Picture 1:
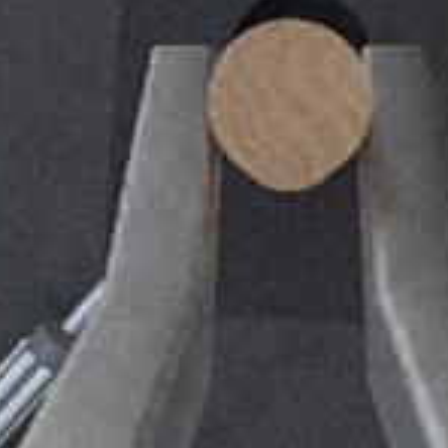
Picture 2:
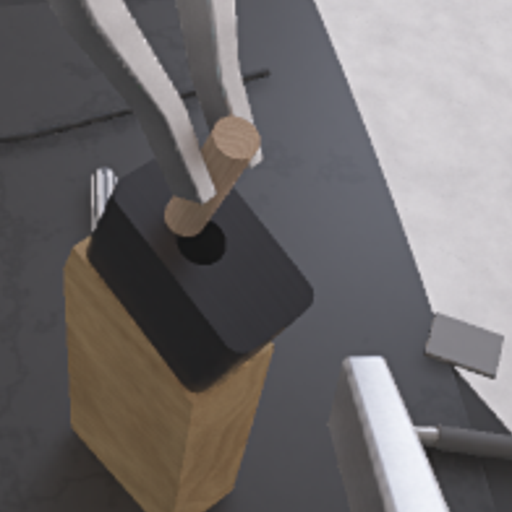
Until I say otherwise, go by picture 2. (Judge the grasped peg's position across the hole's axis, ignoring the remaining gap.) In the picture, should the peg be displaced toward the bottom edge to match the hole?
Yes
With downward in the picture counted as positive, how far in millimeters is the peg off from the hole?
-7.5 mm
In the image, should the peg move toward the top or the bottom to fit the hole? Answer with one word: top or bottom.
bottom
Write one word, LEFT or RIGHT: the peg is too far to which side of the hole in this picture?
LEFT
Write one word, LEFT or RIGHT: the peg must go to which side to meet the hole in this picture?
RIGHT
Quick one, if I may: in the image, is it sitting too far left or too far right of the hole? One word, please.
left
